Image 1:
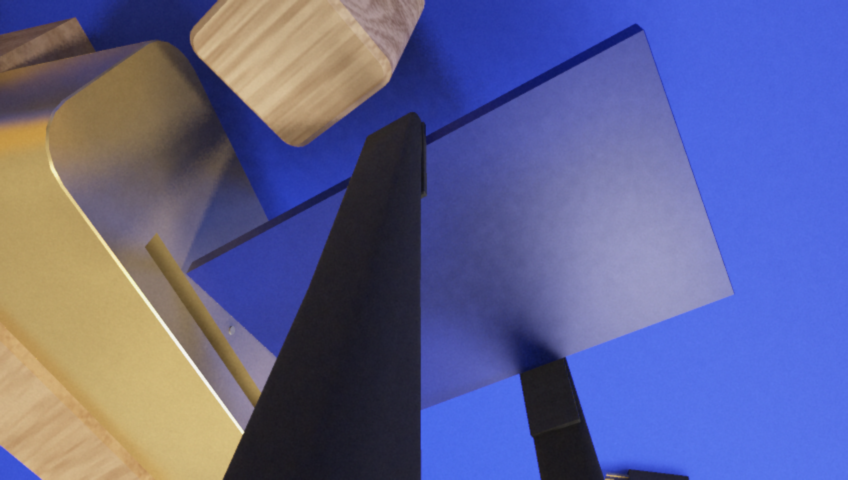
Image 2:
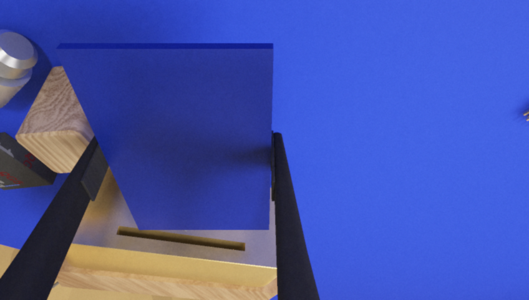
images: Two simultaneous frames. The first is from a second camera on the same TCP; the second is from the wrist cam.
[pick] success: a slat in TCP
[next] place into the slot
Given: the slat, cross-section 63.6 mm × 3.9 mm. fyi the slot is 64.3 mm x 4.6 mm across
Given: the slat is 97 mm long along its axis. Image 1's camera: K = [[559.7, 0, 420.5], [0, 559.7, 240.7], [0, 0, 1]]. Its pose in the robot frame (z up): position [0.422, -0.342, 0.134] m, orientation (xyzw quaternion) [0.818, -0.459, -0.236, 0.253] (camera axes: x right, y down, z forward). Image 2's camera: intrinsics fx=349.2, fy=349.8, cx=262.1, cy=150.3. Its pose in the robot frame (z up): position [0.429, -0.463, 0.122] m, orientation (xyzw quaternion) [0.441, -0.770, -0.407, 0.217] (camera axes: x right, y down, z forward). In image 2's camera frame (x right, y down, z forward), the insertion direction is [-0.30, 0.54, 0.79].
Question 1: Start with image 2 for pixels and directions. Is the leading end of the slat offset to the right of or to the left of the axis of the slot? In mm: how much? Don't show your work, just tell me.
Right, 7.3 mm
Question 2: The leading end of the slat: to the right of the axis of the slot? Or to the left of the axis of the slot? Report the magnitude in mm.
Right, 7.3 mm
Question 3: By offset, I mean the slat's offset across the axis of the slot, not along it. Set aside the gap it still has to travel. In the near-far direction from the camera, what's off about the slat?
It's too far from the camera.
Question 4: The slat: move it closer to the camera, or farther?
Closer
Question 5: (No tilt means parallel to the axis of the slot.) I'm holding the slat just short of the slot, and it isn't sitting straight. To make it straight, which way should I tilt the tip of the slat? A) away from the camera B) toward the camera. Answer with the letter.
A
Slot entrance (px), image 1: [222, 346]
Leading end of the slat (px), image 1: [283, 357]
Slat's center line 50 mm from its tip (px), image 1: [468, 275]
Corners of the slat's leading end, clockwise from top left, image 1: [191, 262], [359, 421], [357, 433], [185, 274]
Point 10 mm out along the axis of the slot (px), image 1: [260, 345]
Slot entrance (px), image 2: [184, 238]
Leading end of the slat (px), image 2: [204, 226]
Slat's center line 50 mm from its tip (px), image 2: [189, 156]
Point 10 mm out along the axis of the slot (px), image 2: [186, 231]
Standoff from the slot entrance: 11.2 mm
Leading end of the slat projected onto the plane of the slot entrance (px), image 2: [201, 234]
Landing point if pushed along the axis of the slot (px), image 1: [242, 358]
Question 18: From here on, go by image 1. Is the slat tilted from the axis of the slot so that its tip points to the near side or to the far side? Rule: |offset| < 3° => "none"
Far side
